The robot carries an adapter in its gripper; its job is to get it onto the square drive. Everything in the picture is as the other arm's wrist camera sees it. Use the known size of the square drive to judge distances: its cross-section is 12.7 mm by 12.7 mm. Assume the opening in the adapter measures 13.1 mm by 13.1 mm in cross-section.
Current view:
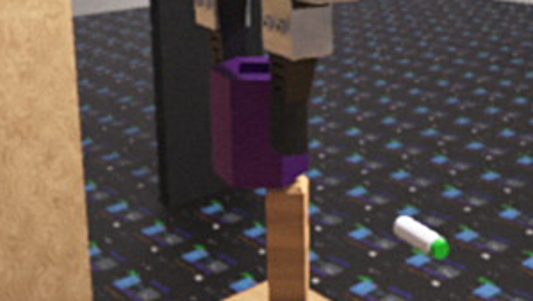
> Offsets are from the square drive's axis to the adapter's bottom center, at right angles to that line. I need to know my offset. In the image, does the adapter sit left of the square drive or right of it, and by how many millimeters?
Left of it, 8.5 mm

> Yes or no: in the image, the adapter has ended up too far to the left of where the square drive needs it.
Yes

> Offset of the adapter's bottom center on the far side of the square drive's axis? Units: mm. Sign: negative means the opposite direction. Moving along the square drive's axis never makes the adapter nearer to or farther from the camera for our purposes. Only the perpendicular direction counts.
+1.1
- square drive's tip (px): (286, 180)
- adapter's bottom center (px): (260, 171)
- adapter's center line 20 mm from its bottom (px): (259, 113)
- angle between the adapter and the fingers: 3°
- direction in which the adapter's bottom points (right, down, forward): [0.02, 0.97, 0.23]
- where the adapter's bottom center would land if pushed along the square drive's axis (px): (260, 179)
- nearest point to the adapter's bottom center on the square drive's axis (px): (286, 172)
